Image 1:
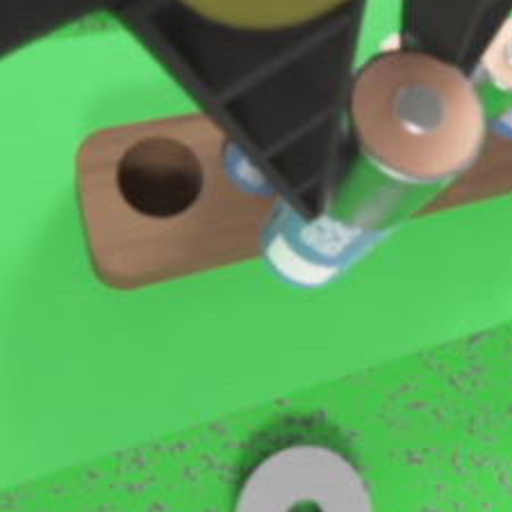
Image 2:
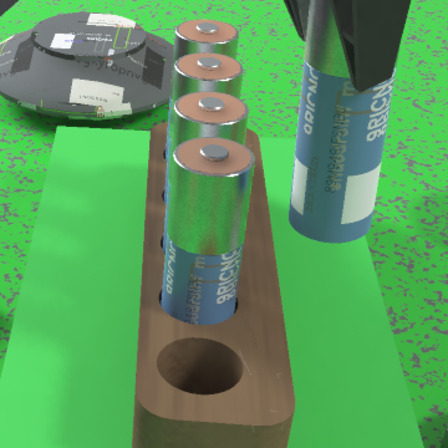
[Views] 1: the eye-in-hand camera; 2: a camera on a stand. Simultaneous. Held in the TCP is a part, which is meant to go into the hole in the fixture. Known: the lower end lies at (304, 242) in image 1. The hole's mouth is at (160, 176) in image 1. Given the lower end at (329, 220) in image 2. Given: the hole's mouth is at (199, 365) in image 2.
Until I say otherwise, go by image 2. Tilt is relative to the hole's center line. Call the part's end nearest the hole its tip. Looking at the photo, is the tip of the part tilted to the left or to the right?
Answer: To the right.
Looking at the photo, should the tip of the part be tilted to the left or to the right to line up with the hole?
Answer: To the left.
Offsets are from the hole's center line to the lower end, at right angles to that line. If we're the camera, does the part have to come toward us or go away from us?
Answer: toward us
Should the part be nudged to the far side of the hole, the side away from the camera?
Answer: No
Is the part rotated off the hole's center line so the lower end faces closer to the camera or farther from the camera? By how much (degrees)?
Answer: 2° farther
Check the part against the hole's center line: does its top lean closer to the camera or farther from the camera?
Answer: closer
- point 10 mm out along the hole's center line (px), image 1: (164, 165)
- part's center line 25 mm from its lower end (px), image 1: (333, 209)
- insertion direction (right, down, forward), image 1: [-0.30, 0.34, 0.89]
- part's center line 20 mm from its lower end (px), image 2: (338, 154)
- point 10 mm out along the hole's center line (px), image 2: (203, 335)
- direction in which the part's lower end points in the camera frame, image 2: [0.05, 0.80, 0.60]
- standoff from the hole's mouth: 32.9 mm
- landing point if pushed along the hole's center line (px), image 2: (309, 319)
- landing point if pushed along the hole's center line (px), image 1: (271, 269)
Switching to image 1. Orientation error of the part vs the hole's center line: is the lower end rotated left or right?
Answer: right
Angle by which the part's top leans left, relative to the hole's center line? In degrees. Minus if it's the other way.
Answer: 3
